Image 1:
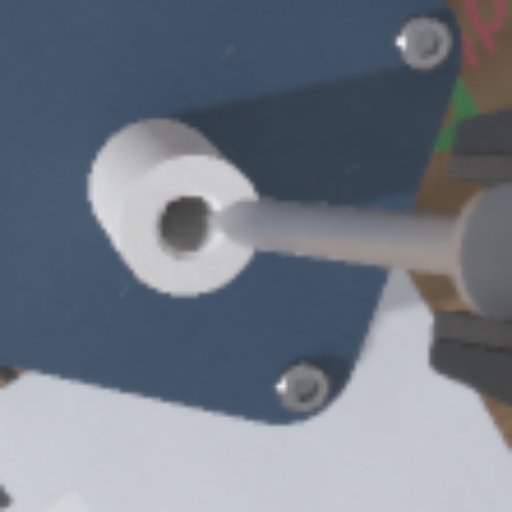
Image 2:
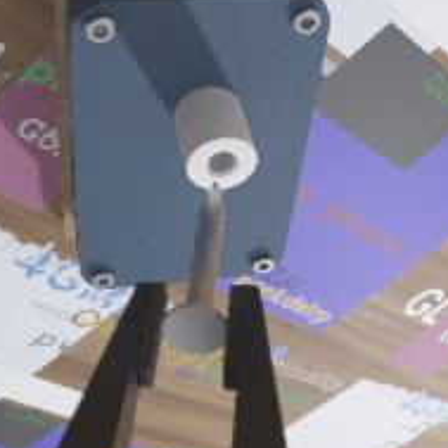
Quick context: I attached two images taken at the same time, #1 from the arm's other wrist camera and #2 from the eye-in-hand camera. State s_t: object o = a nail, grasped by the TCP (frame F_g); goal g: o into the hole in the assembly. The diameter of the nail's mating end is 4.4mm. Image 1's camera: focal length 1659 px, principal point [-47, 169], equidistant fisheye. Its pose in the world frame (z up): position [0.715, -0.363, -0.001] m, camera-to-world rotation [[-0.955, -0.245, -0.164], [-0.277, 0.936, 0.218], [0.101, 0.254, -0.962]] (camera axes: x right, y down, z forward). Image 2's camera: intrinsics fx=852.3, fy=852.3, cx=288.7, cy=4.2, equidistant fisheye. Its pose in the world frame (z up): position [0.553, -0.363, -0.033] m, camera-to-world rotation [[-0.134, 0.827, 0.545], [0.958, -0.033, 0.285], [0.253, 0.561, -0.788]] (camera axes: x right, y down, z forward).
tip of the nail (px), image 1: [208, 218]
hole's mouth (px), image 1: [190, 226]
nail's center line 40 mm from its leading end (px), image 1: [500, 250]
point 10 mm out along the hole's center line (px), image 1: [217, 258]
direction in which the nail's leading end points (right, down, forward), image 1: [-0.38, -0.03, 0.92]
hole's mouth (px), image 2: [222, 164]
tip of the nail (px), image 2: [215, 182]
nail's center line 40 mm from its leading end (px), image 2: [196, 325]
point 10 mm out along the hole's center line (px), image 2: [232, 202]
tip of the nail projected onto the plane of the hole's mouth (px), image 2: [211, 165]
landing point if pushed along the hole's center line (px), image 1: [196, 205]
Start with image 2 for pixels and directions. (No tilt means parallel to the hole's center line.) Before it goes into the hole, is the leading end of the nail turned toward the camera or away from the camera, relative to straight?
away
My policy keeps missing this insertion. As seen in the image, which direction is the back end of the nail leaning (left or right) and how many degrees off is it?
Left, 12 degrees
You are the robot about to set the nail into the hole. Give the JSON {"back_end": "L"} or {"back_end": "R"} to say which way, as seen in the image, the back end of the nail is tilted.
{"back_end": "L"}
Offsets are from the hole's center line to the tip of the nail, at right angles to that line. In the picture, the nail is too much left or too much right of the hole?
Too much left
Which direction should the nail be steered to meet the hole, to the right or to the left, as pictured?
It should be steered to the right.
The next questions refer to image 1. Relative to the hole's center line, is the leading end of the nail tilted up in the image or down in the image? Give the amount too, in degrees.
down, 12°
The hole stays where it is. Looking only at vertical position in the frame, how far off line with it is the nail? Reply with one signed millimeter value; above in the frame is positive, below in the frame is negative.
+2.0 mm
